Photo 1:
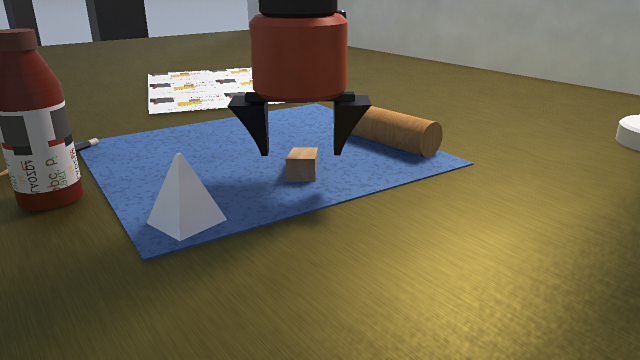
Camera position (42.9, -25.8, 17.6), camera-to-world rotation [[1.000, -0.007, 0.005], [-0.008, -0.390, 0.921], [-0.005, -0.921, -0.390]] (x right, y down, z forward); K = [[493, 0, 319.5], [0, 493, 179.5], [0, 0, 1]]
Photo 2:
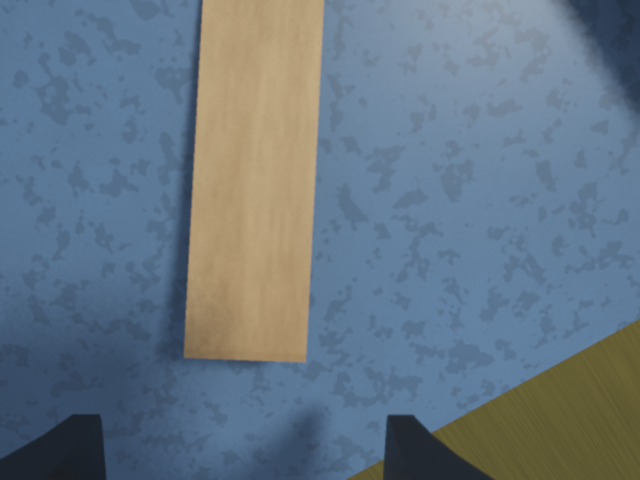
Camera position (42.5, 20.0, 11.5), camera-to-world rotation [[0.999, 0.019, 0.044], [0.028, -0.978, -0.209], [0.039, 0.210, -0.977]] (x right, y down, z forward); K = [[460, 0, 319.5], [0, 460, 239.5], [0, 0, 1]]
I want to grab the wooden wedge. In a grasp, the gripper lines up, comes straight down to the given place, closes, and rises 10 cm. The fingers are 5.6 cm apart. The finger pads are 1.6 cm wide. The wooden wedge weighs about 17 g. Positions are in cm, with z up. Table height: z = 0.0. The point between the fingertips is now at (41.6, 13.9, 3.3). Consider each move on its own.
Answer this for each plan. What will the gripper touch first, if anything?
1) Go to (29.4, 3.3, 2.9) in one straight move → The pyramid
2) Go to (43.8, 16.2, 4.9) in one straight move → Nothing
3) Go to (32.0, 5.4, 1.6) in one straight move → The pyramid
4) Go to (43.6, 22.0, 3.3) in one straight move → Nothing
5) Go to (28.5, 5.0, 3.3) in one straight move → The pyramid
